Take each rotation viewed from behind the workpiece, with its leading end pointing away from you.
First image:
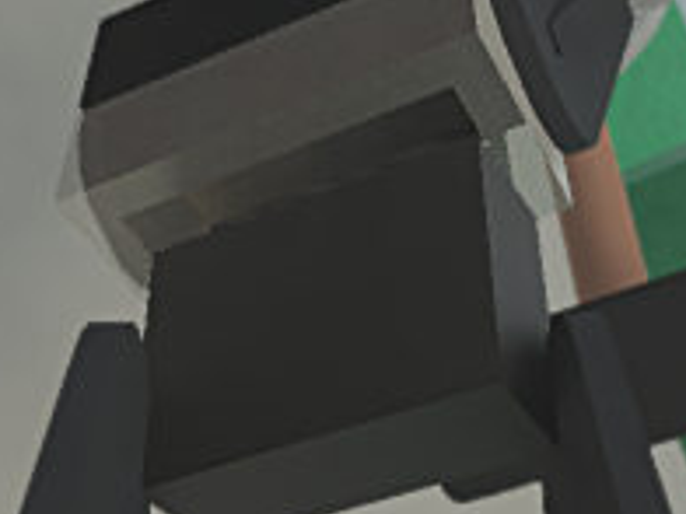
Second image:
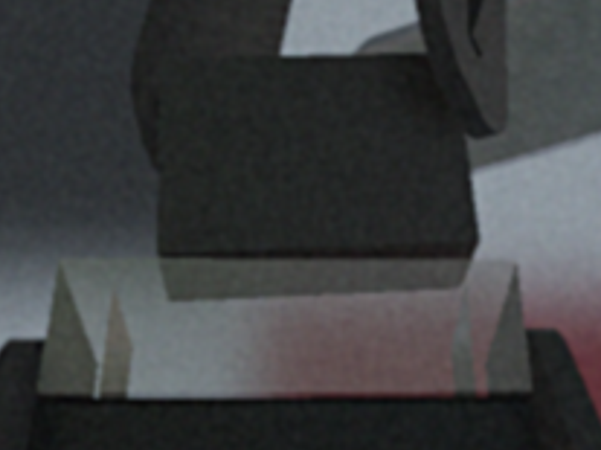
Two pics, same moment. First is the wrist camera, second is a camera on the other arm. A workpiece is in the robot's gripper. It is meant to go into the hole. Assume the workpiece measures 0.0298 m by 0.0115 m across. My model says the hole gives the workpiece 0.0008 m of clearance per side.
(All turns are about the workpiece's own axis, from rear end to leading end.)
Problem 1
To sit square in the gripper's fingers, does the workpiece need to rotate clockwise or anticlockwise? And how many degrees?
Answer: clockwise, 29°
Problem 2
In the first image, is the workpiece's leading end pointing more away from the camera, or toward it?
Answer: away
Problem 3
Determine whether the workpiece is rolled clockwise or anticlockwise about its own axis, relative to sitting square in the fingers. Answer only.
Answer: anticlockwise
